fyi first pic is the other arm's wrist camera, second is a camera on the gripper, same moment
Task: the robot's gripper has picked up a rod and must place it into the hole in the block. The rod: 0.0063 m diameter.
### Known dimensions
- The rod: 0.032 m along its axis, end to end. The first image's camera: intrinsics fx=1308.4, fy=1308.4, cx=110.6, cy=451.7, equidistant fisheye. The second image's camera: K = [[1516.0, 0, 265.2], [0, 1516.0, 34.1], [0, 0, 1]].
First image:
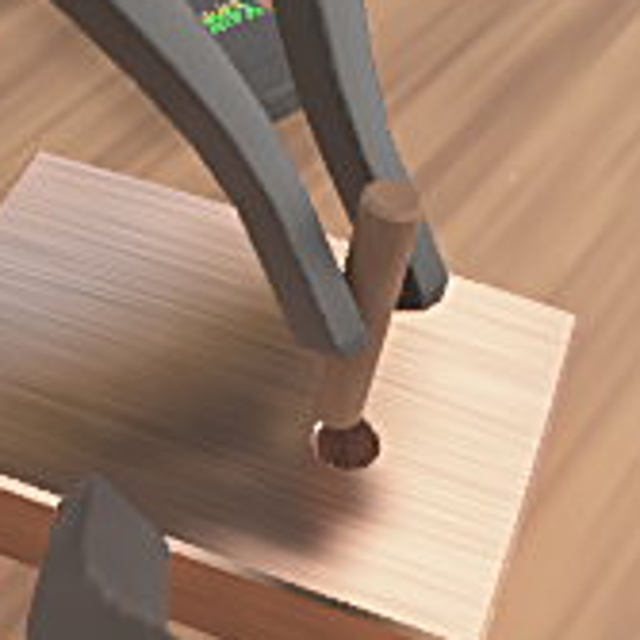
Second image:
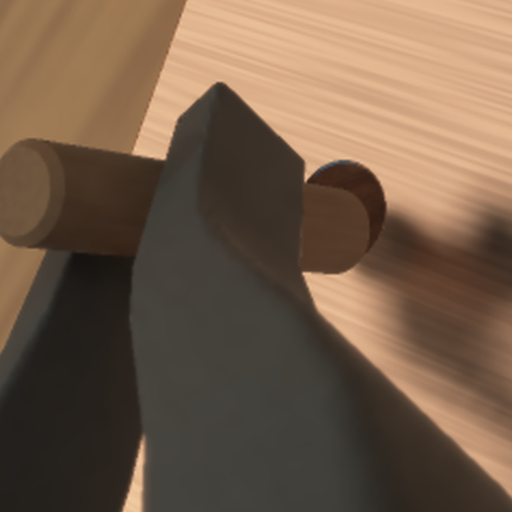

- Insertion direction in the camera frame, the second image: [0.54, 0.24, 0.81]
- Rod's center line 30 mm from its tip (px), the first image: [389, 213]
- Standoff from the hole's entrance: 3 mm
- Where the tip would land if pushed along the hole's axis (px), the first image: [331, 426]
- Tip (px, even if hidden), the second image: [338, 232]
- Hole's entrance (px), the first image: [347, 441]
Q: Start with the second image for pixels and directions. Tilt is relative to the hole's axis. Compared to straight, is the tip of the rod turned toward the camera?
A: Yes
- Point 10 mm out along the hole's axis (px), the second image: [269, 191]
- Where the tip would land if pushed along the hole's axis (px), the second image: [359, 237]
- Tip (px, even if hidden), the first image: [334, 410]
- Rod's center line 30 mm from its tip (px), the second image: [47, 195]
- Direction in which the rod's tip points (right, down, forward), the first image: [-0.06, 0.62, 0.78]
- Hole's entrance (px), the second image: [339, 211]
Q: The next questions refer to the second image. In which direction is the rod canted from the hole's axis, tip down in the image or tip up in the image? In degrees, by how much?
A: Up, 5 degrees
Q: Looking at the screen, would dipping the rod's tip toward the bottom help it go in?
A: Yes
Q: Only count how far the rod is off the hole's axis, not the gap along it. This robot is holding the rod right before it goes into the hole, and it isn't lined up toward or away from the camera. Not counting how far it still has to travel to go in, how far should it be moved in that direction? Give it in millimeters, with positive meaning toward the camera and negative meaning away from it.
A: -2 mm
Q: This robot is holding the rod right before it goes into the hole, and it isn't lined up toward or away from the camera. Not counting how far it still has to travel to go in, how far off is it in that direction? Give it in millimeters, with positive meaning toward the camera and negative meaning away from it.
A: +2 mm
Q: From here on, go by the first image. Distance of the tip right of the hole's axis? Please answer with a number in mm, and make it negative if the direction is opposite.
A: -2
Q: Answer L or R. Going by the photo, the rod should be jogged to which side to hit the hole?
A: R
